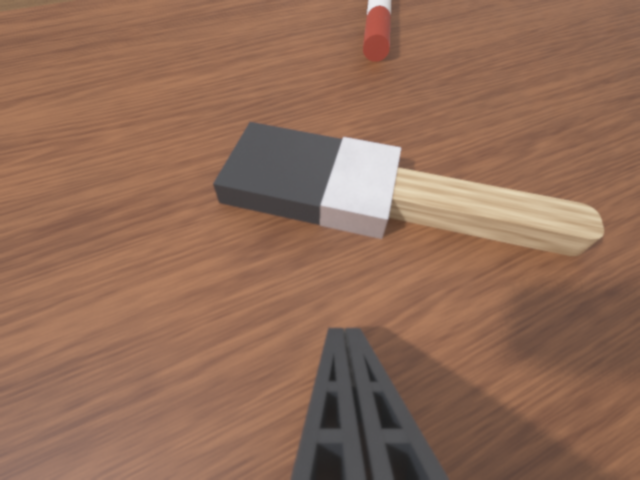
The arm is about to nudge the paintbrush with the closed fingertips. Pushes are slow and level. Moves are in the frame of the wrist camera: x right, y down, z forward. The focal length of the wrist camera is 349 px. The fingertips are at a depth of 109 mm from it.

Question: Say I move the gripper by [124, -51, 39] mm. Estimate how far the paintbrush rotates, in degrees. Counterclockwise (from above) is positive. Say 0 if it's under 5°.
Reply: 10

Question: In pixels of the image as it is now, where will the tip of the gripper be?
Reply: [630, 198]

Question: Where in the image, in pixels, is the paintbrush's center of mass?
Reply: [375, 188]

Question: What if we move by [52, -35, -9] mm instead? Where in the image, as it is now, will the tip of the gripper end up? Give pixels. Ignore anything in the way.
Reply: [527, 235]

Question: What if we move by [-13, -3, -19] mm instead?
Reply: [297, 360]

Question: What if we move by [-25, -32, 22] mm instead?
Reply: [273, 244]
